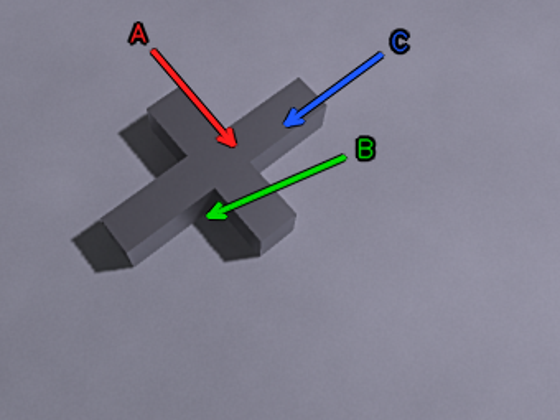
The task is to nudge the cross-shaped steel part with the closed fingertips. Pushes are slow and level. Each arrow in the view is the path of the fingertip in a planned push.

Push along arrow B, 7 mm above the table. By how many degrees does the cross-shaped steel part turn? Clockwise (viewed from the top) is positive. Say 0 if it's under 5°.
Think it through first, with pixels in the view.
The push goes from (343, 157) to (209, 215).
In the view, it goes mostly left.
The center of mass is at (219, 169).
The push's line passes below the center of mass.
Pushing left, below the center of mass, turns it clockwise.
Answer: 40
